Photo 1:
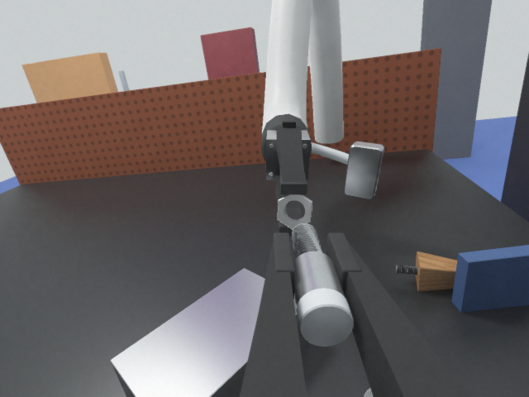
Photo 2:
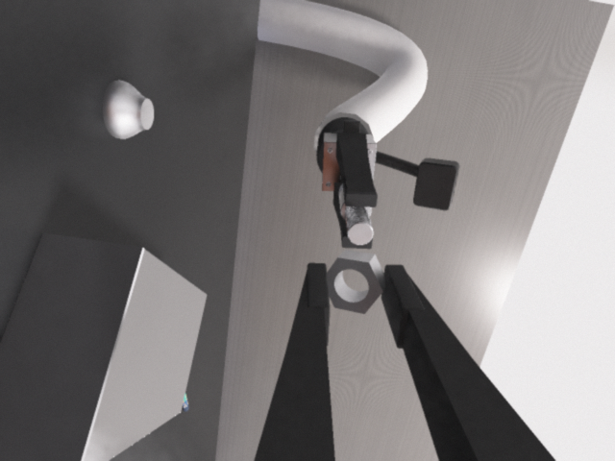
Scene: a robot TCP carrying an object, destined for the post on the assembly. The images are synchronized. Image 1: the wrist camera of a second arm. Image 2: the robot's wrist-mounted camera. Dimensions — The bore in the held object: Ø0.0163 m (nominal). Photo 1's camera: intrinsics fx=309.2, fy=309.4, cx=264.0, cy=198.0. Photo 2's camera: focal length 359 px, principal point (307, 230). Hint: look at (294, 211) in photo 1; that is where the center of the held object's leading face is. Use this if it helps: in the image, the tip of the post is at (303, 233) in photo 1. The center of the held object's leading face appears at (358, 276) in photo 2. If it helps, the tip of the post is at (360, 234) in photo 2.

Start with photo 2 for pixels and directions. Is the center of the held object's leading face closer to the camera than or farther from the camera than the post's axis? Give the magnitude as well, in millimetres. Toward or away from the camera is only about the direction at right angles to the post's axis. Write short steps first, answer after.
Photo 2: leading end at (358, 276), post at (360, 234)
Photo 1: leading end at (294, 211), post at (303, 233)
Let g be the gap along the axis, d the offset away from photo 2's camera, and s the offset to the right in photo 2
s ≈ -5.1 mm
In photo 2 it looks 20.4 mm out along the axis: 0.45 g + 0.89 d + 0.02 s = 20.4
In photo 1 it looks -3.0 mm across the axis (right is positive): -0.88 d + 0.47 s = -3.0
Solving: g = 44.2 mm, d = 0.7 mm
=> 0.7 mm farther
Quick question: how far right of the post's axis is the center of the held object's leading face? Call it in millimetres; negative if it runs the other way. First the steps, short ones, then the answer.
Leading end at (358, 276), post at (360, 234)
Gap along the axis ≈ 44.2 mm
Pushed straight on, it lands at (352, 236)
Its miss has a component of 8.4 px left
Scale that way ≈ 1.66 px/mm
Offset = 8.4 / 1.66 = 5.1 mm
=> -5.1
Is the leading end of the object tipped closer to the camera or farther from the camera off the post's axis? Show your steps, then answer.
Leading end at (358, 276)
10 mm back along its center line: (353, 283)
If it were straight, that would be at (359, 287)
The difference has a component of 4.4 px closer to the camera
At about 1.76 px/mm, that's 4.4 / 1.76 = 2.5 mm
Its rear end leans asin(2.5 / 10) = 14° that way, so its leading end points farther from the camera
=> farther
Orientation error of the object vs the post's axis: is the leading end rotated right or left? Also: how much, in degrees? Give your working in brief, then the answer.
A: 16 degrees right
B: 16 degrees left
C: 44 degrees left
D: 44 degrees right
Leading end at (358, 276)
10 mm back along its center line: (353, 283)
If it were straight, that would be at (359, 287)
The difference has a component of 5.9 px left
At about 2.12 px/mm, that's 5.9 / 2.12 = 2.8 mm
Its rear end leans asin(2.8 / 10) = 16° that way, so its leading end points right
=> A
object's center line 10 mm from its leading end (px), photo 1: (295, 209)
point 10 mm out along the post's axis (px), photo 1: (302, 226)
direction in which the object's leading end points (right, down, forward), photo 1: [-0.18, 0.05, -0.98]
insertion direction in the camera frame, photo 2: [0.05, -0.43, 0.90]
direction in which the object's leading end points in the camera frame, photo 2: [0.37, -0.23, 0.90]
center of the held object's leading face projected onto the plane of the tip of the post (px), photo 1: (300, 240)
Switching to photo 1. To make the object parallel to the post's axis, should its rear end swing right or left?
left
